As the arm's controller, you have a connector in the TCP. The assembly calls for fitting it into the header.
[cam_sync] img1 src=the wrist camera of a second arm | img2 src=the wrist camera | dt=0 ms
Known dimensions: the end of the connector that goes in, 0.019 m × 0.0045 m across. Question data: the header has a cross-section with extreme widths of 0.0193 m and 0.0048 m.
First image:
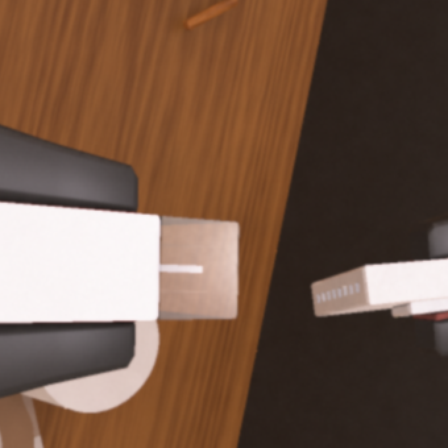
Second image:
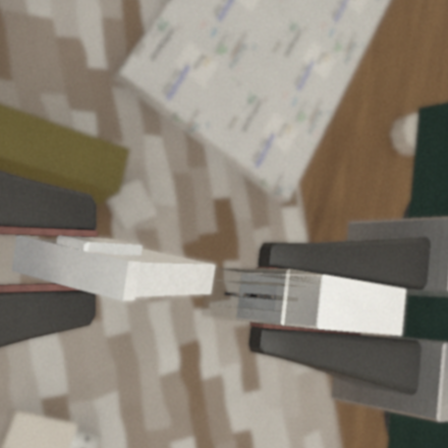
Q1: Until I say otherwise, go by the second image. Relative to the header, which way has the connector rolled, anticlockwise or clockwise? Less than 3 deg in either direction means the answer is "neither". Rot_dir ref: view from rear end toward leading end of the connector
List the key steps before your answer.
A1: Across its leading end, its midline runs from (163, 282) to (168, 253)
Matched to the header, that would run from (165, 282) to (166, 253)
So it's rolled about 8° clockwise
=> Clockwise
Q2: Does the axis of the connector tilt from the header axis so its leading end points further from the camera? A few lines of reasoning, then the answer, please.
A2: If it were straight, the connector would be seen about 60° from end-on
It's seen about 42° from end-on
Its rear end leans 60 - 42 = 18° nearer to the camera, so its leading end points further from the camera
=> Yes
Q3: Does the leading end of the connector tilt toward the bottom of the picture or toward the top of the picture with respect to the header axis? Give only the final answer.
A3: Up
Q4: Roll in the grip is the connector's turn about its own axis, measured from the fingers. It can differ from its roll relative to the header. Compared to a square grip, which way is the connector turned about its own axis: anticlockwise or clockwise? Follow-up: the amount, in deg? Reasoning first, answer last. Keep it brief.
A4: Across its leading end, its midline runs from (163, 282) to (168, 253)
Square in the fingers, that would run from (165, 282) to (166, 253)
So it's rolled about 10° clockwise
=> Clockwise, 10 deg
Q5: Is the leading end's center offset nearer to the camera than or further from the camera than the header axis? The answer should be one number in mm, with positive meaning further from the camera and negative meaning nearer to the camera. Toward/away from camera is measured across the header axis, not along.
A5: -4.2
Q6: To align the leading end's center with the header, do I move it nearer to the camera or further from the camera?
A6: Further
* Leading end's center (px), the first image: (336, 293)
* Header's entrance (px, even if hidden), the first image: (180, 268)
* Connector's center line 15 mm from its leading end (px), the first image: (443, 283)
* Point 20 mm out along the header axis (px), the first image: (327, 273)
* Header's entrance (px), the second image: (241, 294)
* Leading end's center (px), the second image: (165, 268)
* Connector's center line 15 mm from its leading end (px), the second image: (87, 266)
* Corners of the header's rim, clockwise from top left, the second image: (212, 279), (277, 282), (274, 310), (209, 304)
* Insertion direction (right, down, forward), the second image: [0.65, 0.13, 0.75]
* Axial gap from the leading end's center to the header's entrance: 18.3 mm
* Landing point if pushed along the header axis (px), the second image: (258, 281)
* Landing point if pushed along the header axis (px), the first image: (200, 291)
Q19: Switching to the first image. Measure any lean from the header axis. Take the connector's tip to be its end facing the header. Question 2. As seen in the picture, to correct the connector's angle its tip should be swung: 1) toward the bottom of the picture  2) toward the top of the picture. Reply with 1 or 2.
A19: 2
